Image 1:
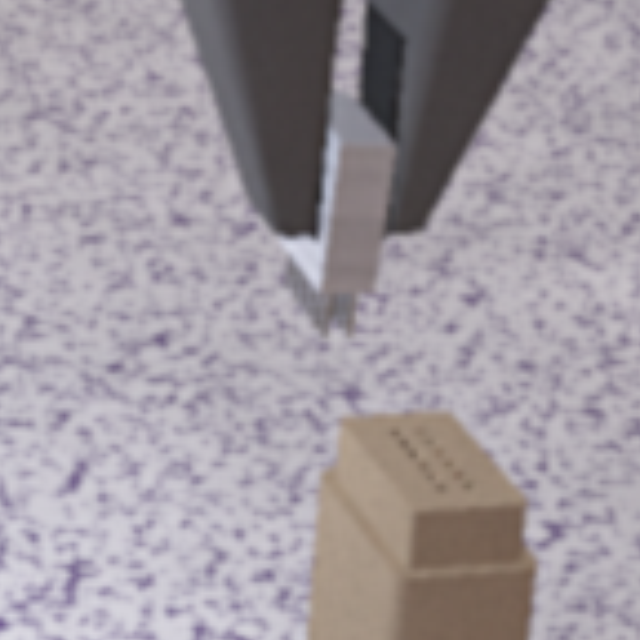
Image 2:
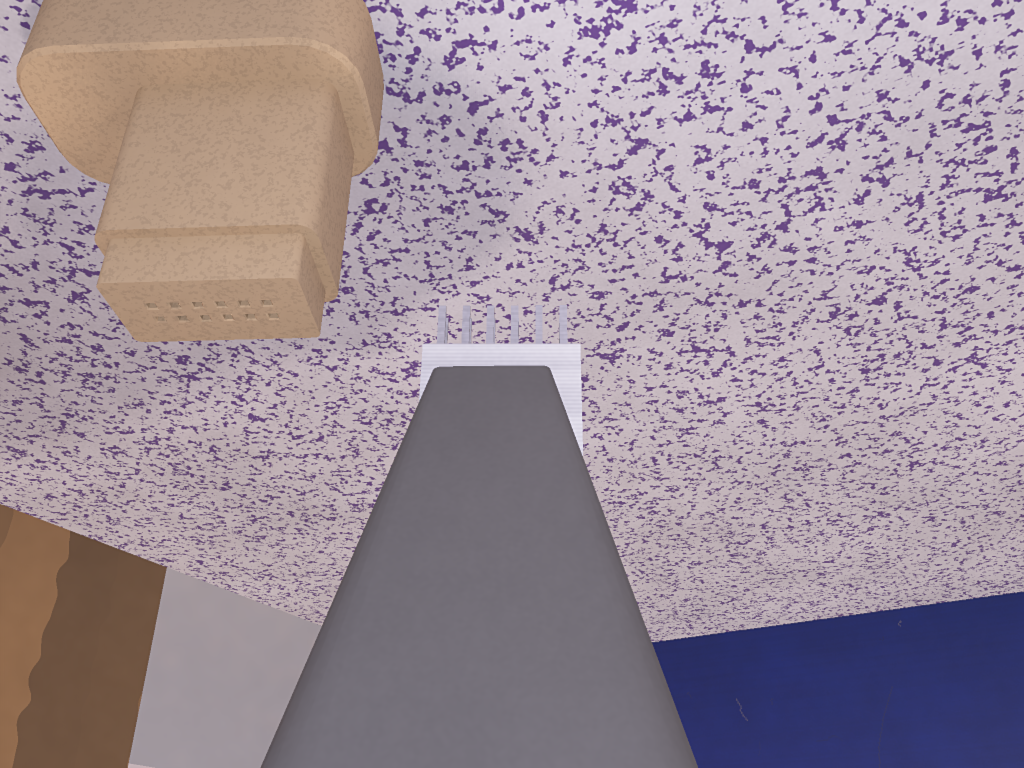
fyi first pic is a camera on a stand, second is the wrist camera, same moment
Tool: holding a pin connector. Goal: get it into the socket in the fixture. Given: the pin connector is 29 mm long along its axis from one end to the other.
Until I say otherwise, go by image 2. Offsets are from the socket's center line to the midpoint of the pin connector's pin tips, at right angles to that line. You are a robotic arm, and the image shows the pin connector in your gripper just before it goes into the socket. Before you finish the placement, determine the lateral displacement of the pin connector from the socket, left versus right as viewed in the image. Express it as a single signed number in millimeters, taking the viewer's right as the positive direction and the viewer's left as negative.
+42.5 mm

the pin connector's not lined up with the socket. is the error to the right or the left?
to the right

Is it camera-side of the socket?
Yes.

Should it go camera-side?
No.

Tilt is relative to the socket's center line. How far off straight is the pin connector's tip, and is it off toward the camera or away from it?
3°, toward the camera

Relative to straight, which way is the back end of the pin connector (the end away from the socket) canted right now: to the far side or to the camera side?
Far side

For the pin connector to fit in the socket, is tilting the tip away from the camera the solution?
Yes
